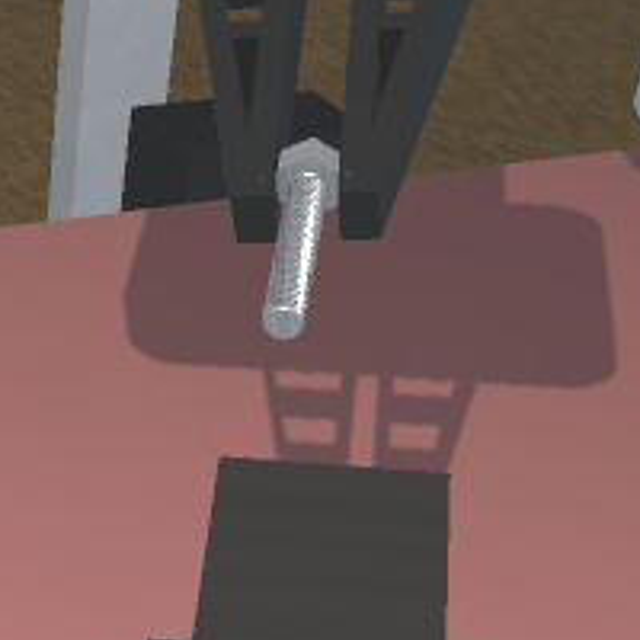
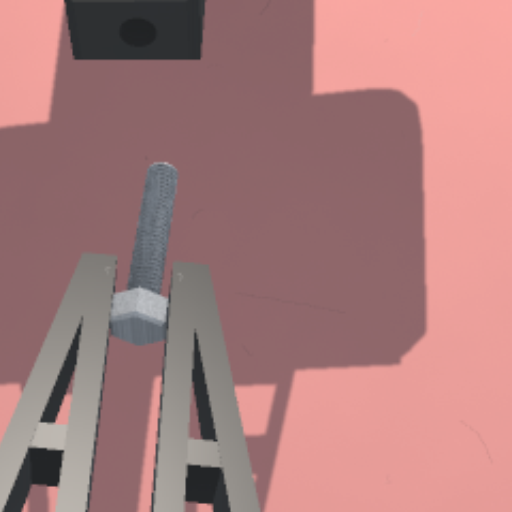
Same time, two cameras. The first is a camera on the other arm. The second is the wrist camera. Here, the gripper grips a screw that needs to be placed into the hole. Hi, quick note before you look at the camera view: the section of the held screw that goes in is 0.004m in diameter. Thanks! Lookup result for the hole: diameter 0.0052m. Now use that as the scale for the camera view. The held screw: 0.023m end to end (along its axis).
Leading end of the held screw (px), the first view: (282, 323)
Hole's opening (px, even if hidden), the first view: (321, 511)
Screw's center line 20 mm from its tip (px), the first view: (308, 187)
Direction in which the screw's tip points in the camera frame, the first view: [-0.16, 0.81, -0.56]
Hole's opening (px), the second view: (137, 32)
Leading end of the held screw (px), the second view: (162, 172)
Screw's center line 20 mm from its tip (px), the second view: (141, 305)
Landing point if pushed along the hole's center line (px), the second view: (175, 35)
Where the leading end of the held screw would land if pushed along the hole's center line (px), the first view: (259, 511)
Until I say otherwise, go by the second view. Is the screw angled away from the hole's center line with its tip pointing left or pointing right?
Right
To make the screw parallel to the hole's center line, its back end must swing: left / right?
Right
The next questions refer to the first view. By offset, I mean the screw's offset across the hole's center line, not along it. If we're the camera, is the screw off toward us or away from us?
away from us
